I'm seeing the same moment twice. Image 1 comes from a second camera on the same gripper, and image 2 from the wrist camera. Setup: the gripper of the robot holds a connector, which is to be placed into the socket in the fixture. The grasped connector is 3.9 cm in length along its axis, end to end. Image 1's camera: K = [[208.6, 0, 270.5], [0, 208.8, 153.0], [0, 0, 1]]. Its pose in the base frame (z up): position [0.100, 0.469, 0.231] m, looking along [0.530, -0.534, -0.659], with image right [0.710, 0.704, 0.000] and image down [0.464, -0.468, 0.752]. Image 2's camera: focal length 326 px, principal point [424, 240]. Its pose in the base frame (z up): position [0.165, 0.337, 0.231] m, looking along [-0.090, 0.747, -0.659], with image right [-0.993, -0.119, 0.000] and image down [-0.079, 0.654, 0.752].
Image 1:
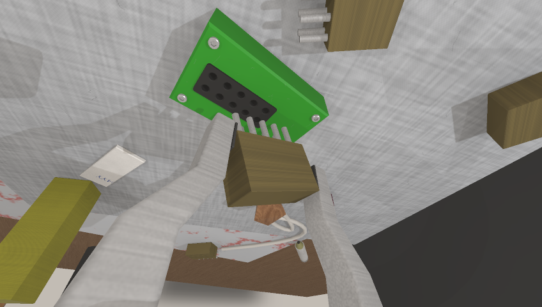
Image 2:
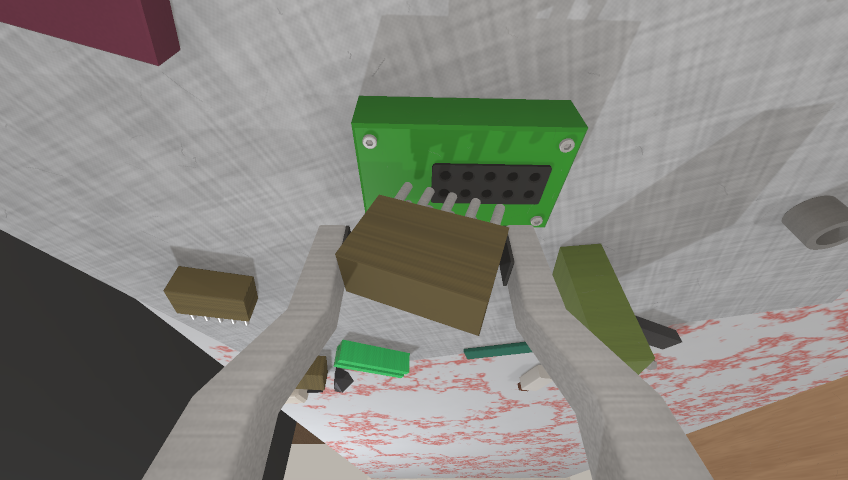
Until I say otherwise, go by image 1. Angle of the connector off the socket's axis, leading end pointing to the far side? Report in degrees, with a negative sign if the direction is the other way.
-11
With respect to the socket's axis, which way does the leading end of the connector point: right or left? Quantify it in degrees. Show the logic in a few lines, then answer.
Leading end at [257, 126]
30 mm back along its center line: [272, 179]
If it were straight, that would be at [254, 173]
The difference has a component of 20.0 px right
At about 2.23 px/mm, that's 20.0 / 2.23 = 9.0 mm
Its back end leans asin(9.0 / 30) = 17° that way, so its leading end points left
So: left, 17 degrees
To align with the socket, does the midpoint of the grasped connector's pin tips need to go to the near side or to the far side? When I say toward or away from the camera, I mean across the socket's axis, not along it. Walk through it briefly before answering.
Image 1: leading end at [257, 126], socket at [236, 100]
Image 2: leading end at [451, 205], socket at [488, 185]
Let g be the gap along the axis, d the offset away from image 1's camera, and s the offset to the right in image 1
s ≈ 12.3 mm
In image 1 it looks 10.7 mm out along the axis: 0.58 g + 0.81 d - 0.08 s = 10.7
In image 2 it looks 3.6 mm out along the axis: 0.65 g - 0.75 d + 0.14 s = 3.6
Solving: g = 10.7 mm, d = 6.8 mm
So: near side
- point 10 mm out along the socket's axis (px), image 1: [234, 112]
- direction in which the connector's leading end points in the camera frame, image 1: [-0.26, -0.86, 0.44]
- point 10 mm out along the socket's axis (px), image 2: [492, 204]
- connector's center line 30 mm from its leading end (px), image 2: [420, 270]
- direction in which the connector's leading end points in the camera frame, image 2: [0.35, -0.68, 0.64]
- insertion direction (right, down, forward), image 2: [0.00, -0.75, 0.66]
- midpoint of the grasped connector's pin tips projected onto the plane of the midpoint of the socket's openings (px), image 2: [450, 185]
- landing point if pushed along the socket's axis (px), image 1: [258, 114]
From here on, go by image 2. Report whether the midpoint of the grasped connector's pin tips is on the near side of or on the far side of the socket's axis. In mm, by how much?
near side, 3.2 mm
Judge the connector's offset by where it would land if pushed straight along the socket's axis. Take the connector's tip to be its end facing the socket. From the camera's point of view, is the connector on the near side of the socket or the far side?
The near side.
